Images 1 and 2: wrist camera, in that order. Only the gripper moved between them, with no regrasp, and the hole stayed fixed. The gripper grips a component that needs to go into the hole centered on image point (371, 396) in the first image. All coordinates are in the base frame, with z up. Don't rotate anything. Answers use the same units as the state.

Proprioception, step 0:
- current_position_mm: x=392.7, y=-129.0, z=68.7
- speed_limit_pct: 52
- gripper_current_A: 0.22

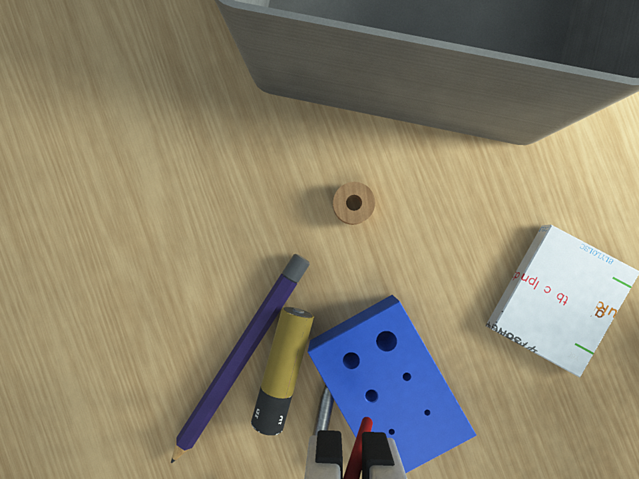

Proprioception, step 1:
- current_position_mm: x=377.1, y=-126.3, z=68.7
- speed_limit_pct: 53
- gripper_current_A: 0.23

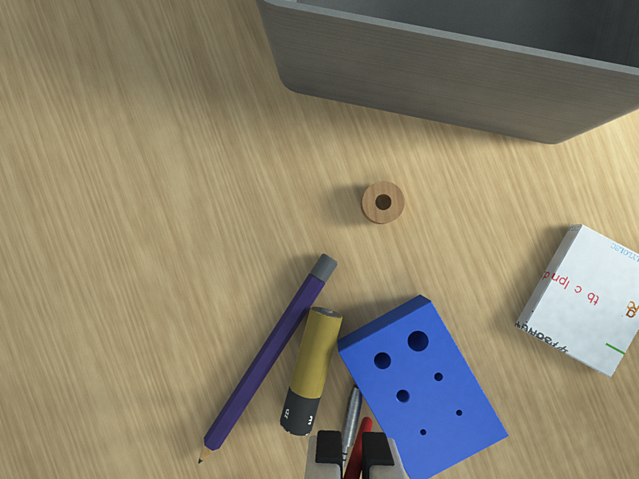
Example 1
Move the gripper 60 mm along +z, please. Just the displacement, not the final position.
x=0.0, y=0.0, z=60.0
